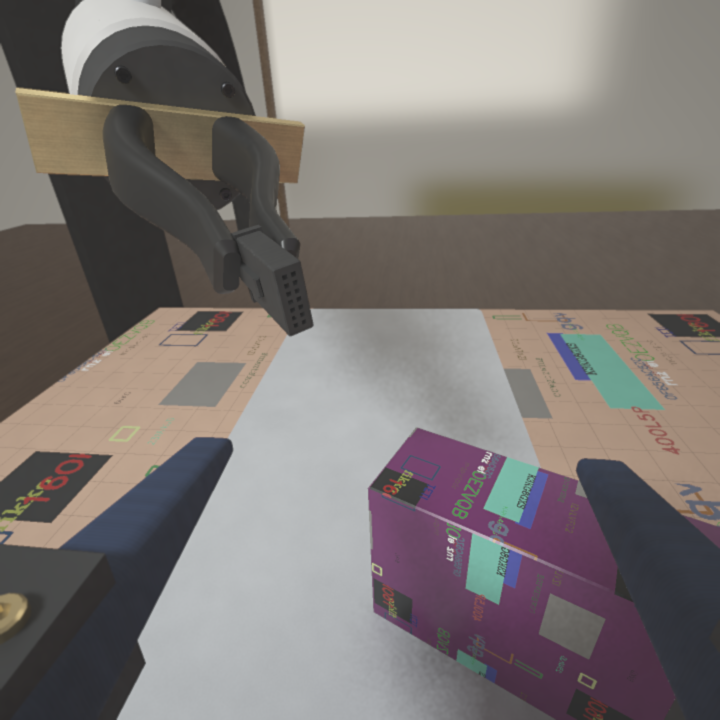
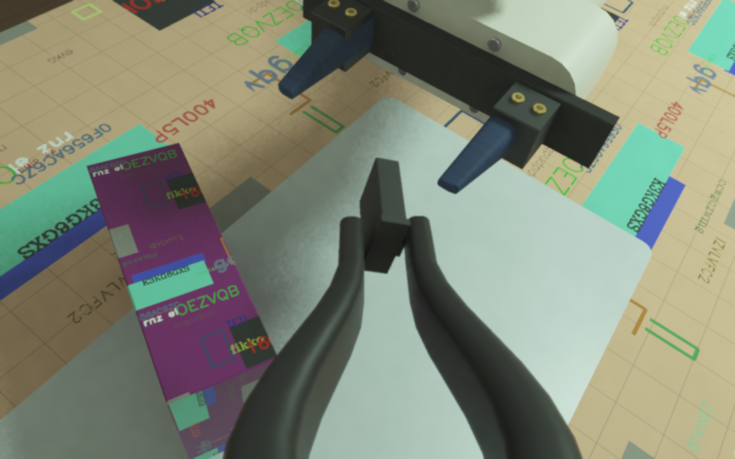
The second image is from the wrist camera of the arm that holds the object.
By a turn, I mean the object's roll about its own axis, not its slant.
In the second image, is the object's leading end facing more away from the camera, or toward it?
away
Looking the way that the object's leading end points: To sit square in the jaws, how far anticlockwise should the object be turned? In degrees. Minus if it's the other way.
15.5
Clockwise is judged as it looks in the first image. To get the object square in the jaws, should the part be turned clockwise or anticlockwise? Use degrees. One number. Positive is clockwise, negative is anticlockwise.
15.5
